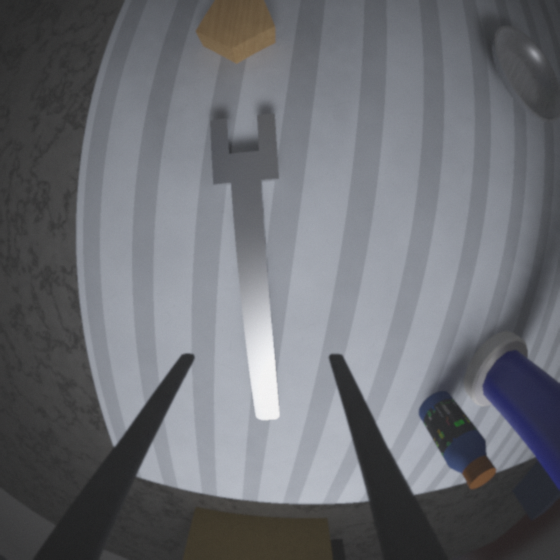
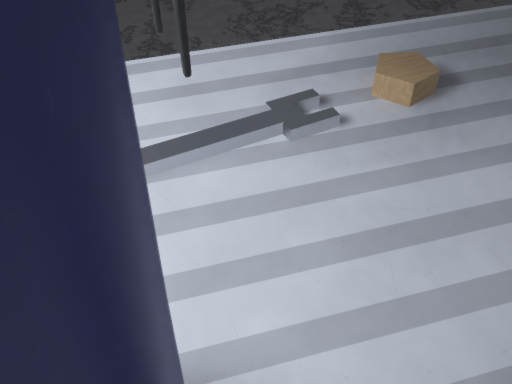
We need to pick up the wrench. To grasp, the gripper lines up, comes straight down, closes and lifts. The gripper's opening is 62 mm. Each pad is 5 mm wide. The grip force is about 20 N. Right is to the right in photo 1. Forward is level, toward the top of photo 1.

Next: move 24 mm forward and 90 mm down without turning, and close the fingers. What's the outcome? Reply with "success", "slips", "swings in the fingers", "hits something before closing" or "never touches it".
success

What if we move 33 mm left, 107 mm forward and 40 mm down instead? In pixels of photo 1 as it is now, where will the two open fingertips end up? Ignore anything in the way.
(152, 144) and (259, 133)

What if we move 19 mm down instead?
(204, 338) and (322, 338)

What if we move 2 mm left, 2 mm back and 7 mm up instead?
(186, 367) and (325, 368)

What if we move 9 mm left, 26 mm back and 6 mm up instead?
(182, 404) and (307, 408)

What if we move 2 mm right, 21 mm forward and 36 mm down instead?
(213, 290) and (324, 289)

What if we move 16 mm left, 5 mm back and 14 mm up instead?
(155, 379) and (295, 385)

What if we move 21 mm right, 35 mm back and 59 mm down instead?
(253, 358) and (340, 356)

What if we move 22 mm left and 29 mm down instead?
(172, 329) and (279, 330)
